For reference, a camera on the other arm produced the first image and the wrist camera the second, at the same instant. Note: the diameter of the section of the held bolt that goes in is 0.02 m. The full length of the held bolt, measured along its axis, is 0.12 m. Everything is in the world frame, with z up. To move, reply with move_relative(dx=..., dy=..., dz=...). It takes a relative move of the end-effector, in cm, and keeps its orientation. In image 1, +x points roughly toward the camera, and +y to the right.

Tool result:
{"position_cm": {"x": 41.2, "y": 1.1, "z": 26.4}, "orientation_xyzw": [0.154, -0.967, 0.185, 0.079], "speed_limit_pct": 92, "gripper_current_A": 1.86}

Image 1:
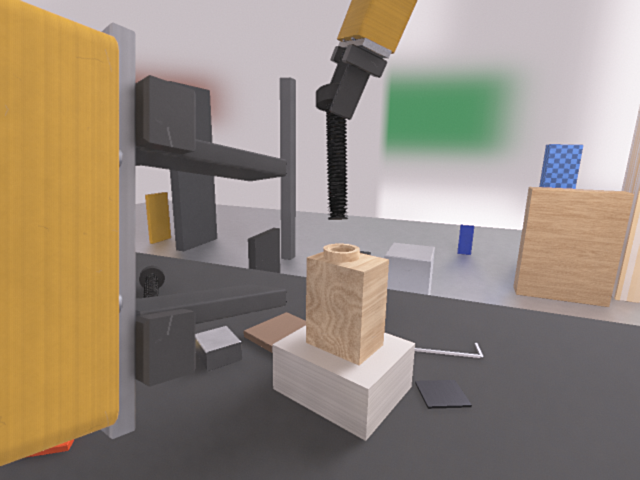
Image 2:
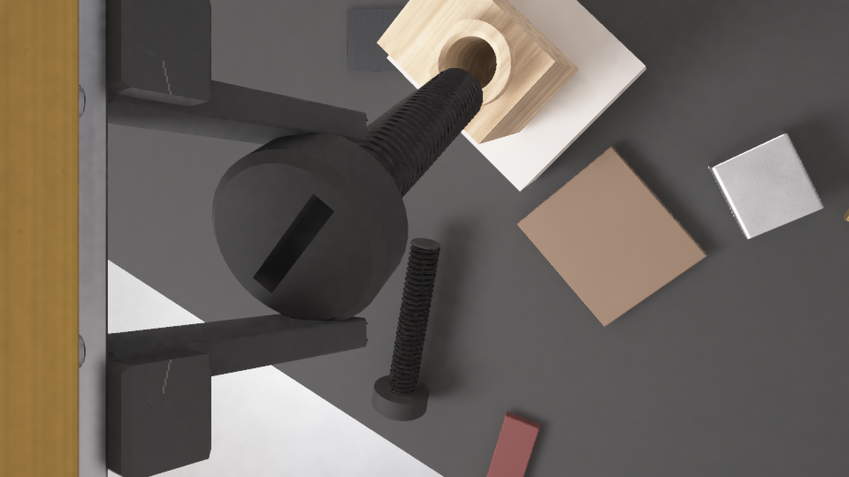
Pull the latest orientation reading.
[0.154, -0.967, 0.185, 0.079]
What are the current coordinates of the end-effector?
{"x": 41.2, "y": 1.1, "z": 26.4}
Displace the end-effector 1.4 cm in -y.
move_relative(dx=0.0, dy=-1.4, dz=0.0)
